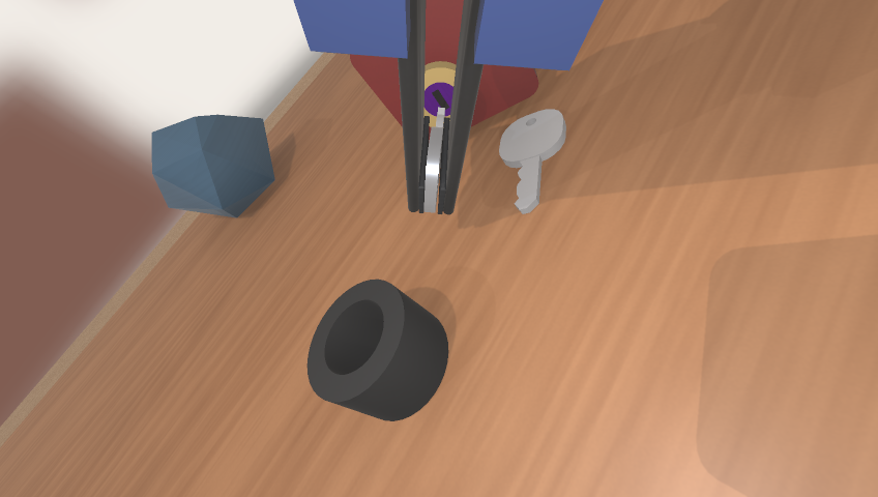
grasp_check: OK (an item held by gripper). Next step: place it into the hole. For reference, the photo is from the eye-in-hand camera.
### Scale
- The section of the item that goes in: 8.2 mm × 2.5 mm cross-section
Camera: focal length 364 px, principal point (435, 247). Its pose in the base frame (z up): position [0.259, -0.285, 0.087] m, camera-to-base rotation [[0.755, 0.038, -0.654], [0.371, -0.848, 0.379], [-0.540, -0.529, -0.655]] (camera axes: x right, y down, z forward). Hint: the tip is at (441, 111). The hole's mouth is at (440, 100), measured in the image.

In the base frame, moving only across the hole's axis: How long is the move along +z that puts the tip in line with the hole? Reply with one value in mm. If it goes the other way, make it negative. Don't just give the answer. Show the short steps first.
Move right ≈ -0.5 mm, along [0.75, 0.33, -0.57]
Move farther from the camera ≈ -0.7 mm, along [-0.53, -0.23, -0.82]
z: -0.5 × -0.57 + -0.7 × -0.82 = 0.9 mm
=> 0.9
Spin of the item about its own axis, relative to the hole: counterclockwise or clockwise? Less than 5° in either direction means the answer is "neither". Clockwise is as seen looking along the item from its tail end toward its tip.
Clockwise
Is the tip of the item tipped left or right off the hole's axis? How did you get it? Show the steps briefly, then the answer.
Tip at (441, 111)
30 mm back along its center line: (434, 162)
If it were straight, that would be at (438, 165)
The difference has a component of 4.0 px left
At about 3.15 px/mm, that's 4.0 / 3.15 = 1.3 mm
Its tail end leans asin(1.3 / 30) = 2° that way, so its tip points right
=> Right
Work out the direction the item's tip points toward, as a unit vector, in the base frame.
[-0.38, 0.92, -0.05]
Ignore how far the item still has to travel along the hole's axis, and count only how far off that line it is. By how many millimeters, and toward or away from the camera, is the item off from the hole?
0.7 mm away from the camera.
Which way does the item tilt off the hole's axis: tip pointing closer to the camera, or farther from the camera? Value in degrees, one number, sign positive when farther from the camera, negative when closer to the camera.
2
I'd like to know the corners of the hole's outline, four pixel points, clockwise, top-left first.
(431, 93), (438, 89), (450, 107), (443, 110)
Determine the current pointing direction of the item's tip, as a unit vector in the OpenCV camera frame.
[0.08, -0.77, 0.63]
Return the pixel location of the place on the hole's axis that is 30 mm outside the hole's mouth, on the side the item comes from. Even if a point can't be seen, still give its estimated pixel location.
(437, 150)
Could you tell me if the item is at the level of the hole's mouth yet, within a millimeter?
No
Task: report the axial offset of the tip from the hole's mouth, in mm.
6.5 mm
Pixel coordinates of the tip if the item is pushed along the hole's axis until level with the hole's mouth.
(442, 102)
